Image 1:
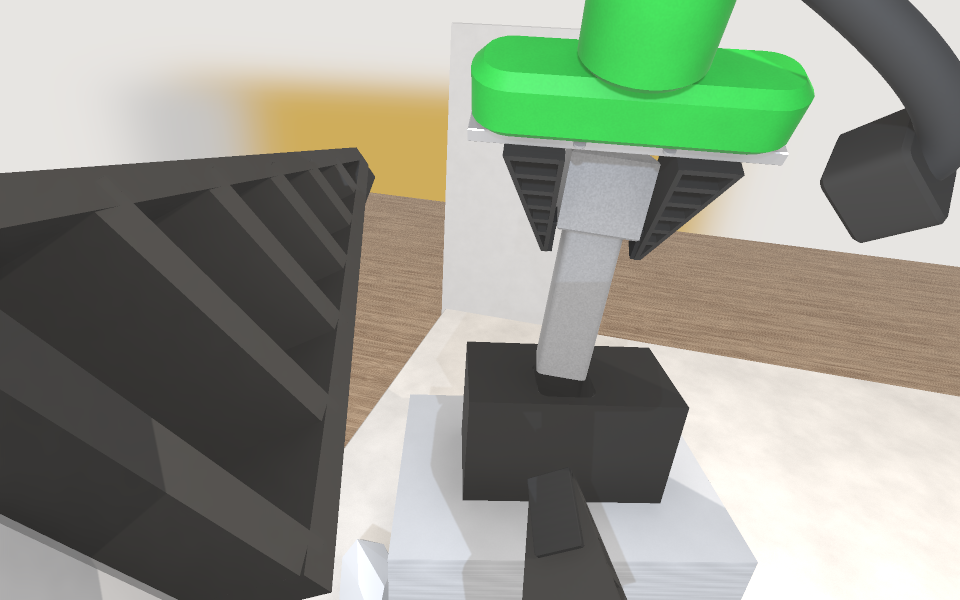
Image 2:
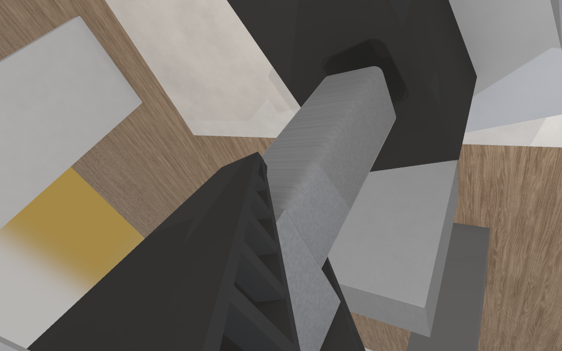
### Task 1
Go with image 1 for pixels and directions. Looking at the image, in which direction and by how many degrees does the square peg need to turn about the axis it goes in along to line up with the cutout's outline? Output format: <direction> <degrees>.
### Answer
counterclockwise 9
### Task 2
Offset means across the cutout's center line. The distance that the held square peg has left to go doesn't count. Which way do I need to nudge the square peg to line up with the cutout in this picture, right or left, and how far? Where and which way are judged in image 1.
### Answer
Right, 3.0 mm
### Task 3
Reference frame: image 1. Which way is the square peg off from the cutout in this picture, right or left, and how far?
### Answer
Left, 3.0 mm
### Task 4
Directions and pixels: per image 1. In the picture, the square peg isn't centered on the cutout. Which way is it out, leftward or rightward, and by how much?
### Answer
Leftward, 3.0 mm
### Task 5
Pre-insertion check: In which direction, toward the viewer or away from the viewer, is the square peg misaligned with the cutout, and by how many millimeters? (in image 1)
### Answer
Toward the viewer, 0.9 mm
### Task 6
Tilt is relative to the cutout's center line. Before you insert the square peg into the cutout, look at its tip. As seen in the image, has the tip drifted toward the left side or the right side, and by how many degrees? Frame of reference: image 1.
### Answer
The left side, 4 degrees
